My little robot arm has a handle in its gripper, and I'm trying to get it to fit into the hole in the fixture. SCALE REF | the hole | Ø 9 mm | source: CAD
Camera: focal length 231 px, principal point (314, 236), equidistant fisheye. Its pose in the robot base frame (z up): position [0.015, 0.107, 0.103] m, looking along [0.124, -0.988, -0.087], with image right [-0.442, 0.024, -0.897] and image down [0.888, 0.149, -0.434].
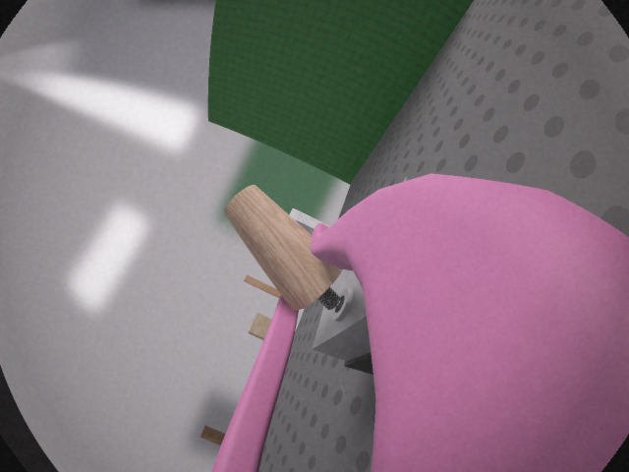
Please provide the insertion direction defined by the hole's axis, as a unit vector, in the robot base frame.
[0.00, 0.00, -1.00]
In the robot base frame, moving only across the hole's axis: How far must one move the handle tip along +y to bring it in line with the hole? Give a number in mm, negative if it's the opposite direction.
-6.2
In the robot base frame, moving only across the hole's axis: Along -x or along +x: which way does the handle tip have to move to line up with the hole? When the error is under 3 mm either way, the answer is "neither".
neither
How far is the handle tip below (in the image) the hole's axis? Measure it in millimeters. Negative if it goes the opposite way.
1.0
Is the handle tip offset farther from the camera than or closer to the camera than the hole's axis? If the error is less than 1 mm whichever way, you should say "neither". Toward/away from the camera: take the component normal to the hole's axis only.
Closer
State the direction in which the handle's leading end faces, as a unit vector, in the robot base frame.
[0.38, 0.06, -0.92]
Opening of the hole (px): (339, 304)
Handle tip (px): (334, 304)
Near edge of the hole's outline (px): (342, 305)
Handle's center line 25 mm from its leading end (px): (295, 261)
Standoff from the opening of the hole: 4.1 mm
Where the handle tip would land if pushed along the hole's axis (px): (342, 307)
